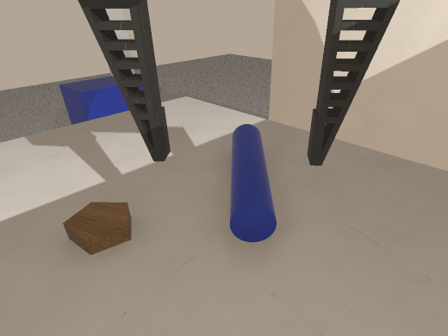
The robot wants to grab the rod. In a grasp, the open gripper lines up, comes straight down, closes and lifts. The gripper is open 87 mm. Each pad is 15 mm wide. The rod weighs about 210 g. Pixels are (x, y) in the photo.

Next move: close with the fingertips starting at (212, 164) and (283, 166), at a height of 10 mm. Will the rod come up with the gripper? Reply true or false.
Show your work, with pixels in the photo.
Way in: clear.
The fingers overlap it by 29 mm from their tips.
Width at the pads: 39 mm
Once gripped, the pads press on it about 5° from head-on.
Weight: about 210 g
Center of mass: (249, 171), 32 mm horizontally from the middle of where it's gripped
The pads can hold that.
Answer: true
